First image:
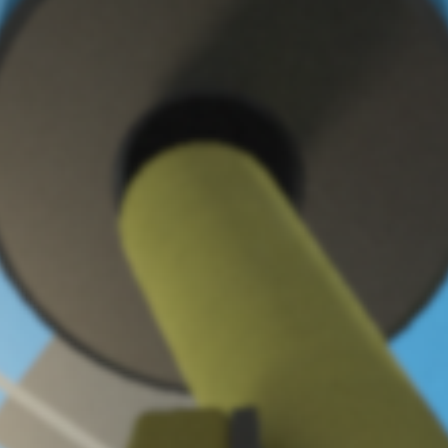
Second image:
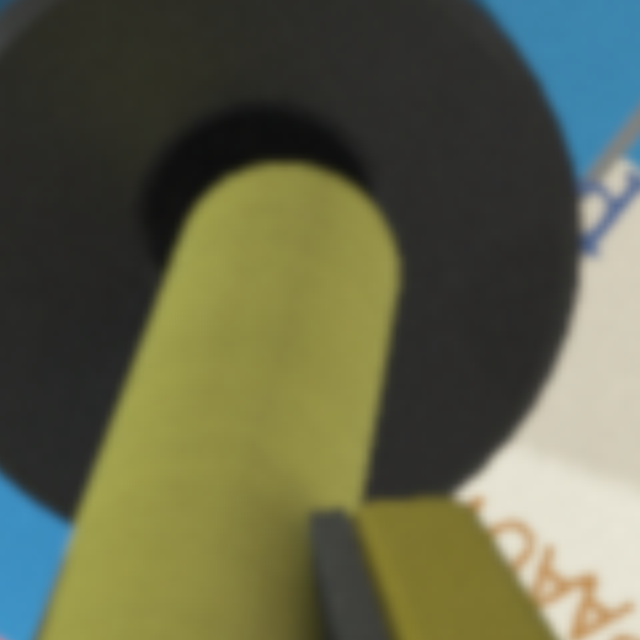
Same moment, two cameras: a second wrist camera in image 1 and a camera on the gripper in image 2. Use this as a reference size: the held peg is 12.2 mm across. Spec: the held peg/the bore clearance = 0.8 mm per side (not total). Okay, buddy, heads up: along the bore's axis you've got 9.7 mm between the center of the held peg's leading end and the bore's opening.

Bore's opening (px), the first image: [208, 182]
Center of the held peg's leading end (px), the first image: [201, 222]
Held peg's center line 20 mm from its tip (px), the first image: [251, 308]
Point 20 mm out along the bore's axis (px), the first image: [207, 262]
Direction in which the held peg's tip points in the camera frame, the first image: [-0.10, -0.17, 0.98]
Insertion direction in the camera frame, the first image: [0.08, -0.18, 0.98]
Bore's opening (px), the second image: [261, 224]
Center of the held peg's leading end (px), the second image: [287, 269]
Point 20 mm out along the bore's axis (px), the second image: [296, 329]
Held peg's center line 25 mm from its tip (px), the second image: [247, 417]
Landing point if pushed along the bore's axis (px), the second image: [271, 220]
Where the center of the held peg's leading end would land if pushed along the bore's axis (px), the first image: [201, 185]
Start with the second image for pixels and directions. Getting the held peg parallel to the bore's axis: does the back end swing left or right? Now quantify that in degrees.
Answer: Right, 10 degrees
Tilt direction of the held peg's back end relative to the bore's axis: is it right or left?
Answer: Left
